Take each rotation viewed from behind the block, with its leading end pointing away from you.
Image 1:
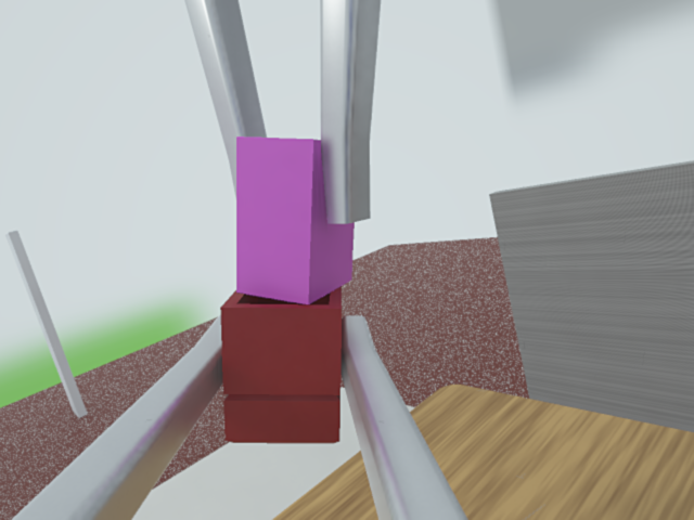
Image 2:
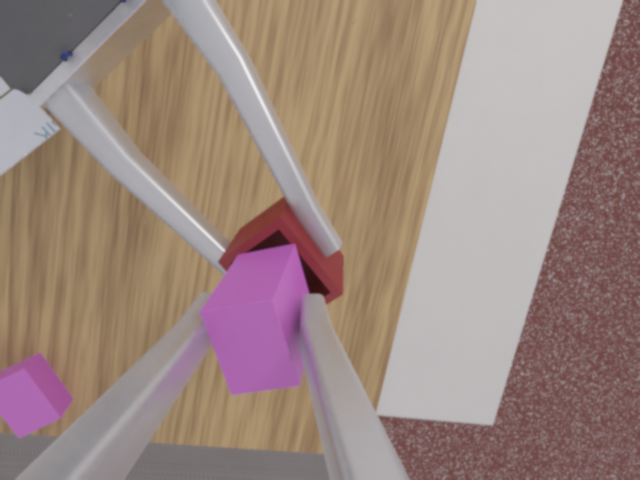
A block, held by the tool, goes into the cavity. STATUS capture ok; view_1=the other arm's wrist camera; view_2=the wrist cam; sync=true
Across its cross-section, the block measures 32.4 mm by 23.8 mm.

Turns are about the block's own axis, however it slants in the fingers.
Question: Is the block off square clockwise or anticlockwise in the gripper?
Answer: Anticlockwise
